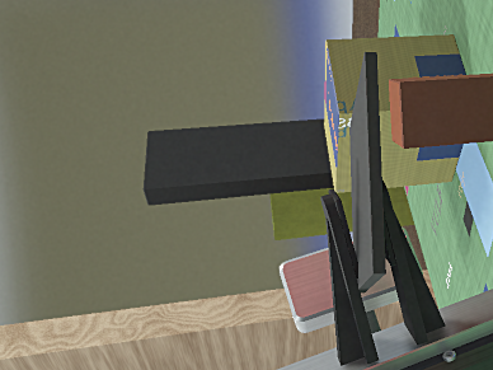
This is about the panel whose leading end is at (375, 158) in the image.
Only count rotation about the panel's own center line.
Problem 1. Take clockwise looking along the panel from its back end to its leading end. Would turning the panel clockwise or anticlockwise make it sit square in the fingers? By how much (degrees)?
clockwise, 17 degrees
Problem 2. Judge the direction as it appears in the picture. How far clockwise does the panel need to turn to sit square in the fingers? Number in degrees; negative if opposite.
-17
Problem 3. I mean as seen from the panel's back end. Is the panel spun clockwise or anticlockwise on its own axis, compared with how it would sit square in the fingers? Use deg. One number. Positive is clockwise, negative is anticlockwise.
-17
